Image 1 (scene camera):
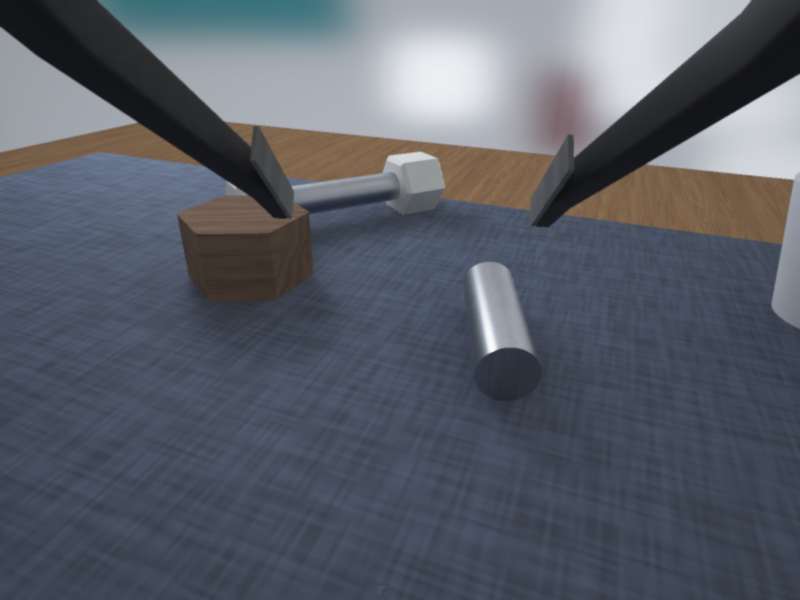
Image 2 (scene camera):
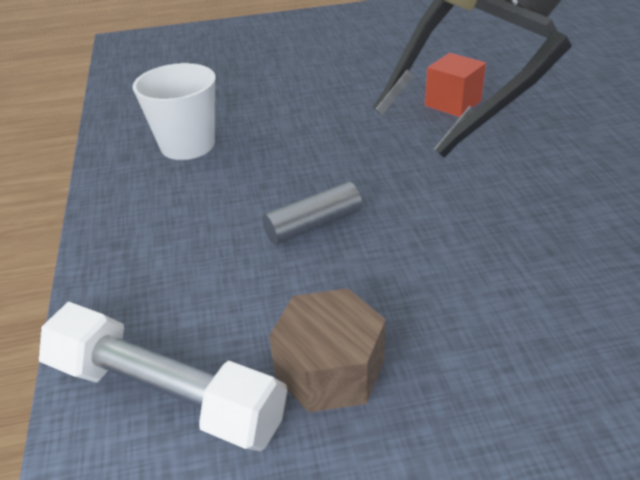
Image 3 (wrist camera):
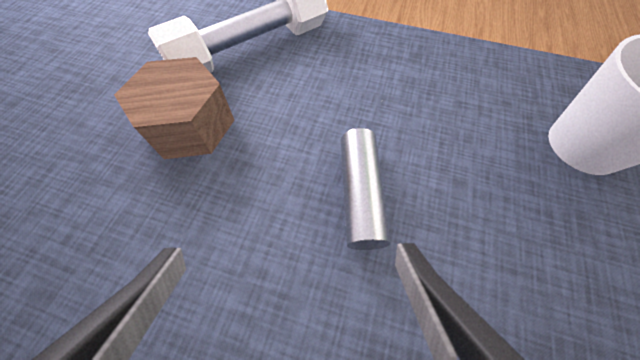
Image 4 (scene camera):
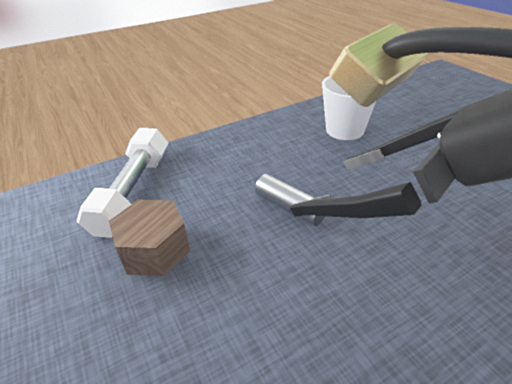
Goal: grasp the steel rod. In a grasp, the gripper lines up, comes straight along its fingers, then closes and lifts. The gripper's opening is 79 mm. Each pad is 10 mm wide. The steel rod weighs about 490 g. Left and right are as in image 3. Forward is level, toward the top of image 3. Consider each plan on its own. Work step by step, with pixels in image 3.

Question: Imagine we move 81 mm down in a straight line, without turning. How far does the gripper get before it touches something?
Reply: Path of the gripper's tip: (290, 256) to (302, 283)
Height above the table: 100 mm to 19 mm
Nothing is in the way.
Answer: All the way

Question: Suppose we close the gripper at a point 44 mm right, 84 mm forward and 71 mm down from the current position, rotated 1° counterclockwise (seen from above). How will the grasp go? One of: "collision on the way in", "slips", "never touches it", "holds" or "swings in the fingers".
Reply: Open fingertips: (310, 164) and (415, 160)
Their height above the table: 29 mm
Way in: clear.
The fingers overlap it by 8 mm from their tips.
They meet a corner or a slope.
That's too steep for friction to hold.
Answer: slips

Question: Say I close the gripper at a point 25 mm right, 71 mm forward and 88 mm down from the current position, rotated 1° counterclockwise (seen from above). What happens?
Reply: Open fingertips: (286, 190) and (387, 187)
Their height above the table: 12 mm
Way in: clear.
The fingers overlap it by 34 mm from their tips.
Width at the pads: 29 mm
Once gripped, the pads press on it head-on.
Weight: about 490 g
Center of mass: (362, 187)
The pads can hold that.
Answer: It's held firmly, and lifts cleanly.
